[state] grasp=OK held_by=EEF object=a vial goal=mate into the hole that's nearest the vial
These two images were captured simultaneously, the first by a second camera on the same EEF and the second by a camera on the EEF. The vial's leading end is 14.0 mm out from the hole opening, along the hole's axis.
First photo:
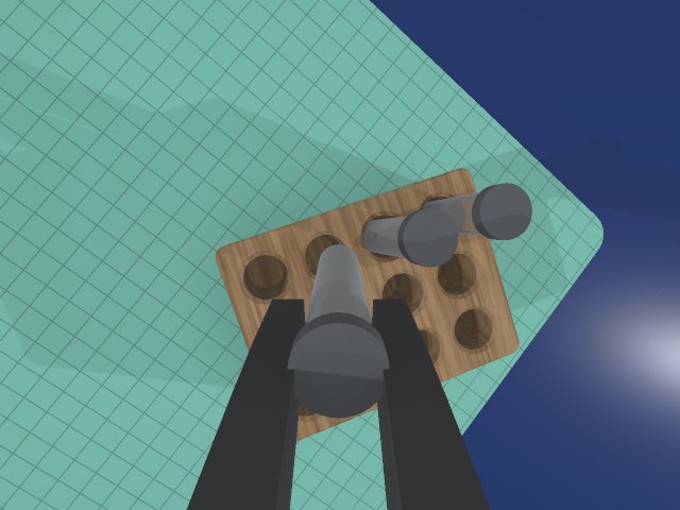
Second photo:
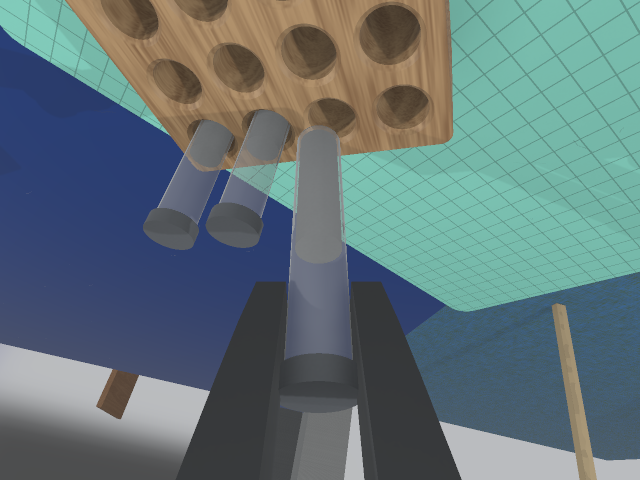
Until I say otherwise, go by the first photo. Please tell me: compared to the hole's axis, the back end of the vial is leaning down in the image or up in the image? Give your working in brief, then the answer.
Tip at (338, 263)
50 mm back along its center line: (338, 300)
If it were straight, that would be at (368, 276)
The difference has a component of 24.7 px down in the image
At about 3.48 px/mm, that's 24.7 / 3.48 = 7.1 mm
Its back end leans asin(7.1 / 50) = 8° that way, so its tip points up in the image
So: down

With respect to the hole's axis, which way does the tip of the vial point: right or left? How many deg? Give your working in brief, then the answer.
Tip at (338, 263)
50 mm back along its center line: (338, 300)
If it were straight, that would be at (368, 276)
The difference has a component of 29.2 px left
At about 3.43 px/mm, that's 29.2 / 3.43 = 8.5 mm
Its back end leans asin(8.5 / 50) = 10° that way, so its tip points right
So: 10° right

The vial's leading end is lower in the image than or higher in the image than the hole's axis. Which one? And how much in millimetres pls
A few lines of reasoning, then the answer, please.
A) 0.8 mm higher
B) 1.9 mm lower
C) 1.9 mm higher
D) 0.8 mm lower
Tip at (338, 263), hole at (327, 256)
Gap along the axis ≈ 14.0 mm
Pushed straight in, it lands at (333, 261)
Its miss has a component of 4.4 px down in the image
Scale that way ≈ 2.3 px/mm
Offset = 4.4 / 2.3 = 1.9 mm
So: B

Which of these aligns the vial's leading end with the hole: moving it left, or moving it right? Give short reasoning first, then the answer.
Tip at (338, 263), hole at (327, 256)
Gap along the axis ≈ 14.0 mm
Pushed straight in, it lands at (333, 261)
Its miss has a component of 5.8 px right
Scale that way ≈ 2.27 px/mm
Offset = 5.8 / 2.27 = 2.6 mm
So: left
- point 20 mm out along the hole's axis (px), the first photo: (334, 259)
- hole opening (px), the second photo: (331, 122)
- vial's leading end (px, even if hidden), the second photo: (318, 142)
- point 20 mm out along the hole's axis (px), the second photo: (322, 158)
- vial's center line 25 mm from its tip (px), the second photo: (318, 187)
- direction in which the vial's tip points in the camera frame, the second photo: [0.00, -0.75, 0.66]
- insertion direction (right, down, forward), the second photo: [0.17, -0.82, 0.54]
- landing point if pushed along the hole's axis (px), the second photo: (324, 117)

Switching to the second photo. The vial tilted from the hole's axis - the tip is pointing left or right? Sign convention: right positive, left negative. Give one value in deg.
-8

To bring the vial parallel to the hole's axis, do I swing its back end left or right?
left
